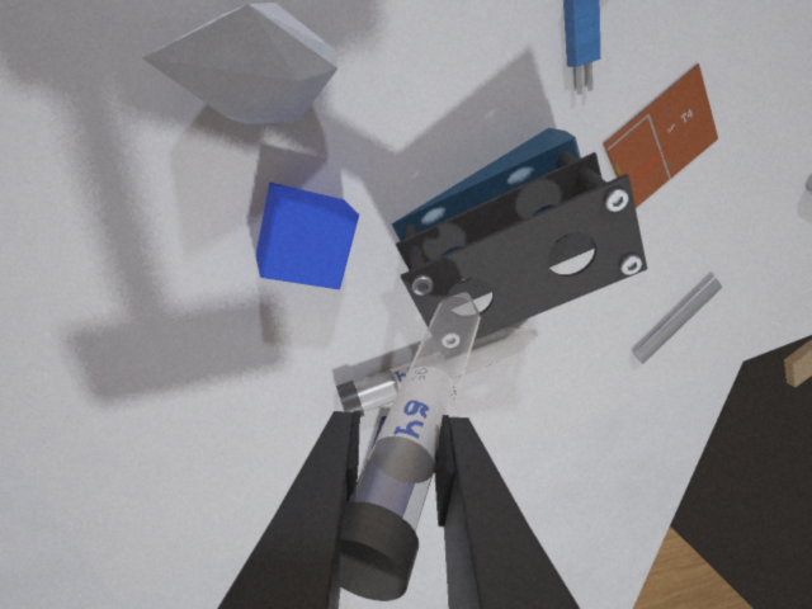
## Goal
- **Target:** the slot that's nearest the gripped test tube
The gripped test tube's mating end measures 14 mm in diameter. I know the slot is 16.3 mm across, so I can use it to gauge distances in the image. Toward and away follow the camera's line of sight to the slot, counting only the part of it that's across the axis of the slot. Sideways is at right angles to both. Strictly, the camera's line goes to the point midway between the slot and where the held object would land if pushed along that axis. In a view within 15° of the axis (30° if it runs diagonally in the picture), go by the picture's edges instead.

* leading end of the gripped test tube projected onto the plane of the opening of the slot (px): (463, 293)
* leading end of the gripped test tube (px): (465, 296)
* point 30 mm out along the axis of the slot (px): (490, 352)
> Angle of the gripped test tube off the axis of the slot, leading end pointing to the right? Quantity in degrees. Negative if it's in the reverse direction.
19
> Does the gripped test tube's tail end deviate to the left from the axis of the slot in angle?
yes
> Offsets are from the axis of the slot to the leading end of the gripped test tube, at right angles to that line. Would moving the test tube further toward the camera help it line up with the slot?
No
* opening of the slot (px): (470, 298)
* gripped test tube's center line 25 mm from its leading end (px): (449, 337)
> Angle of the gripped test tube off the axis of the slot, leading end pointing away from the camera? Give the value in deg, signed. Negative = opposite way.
9
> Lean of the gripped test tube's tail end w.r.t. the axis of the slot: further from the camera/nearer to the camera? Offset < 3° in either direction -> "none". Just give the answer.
nearer
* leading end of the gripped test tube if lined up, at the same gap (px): (471, 302)
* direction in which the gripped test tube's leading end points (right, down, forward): [0.29, -0.51, 0.81]
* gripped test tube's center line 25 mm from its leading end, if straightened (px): (480, 341)
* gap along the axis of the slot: 2.3 mm
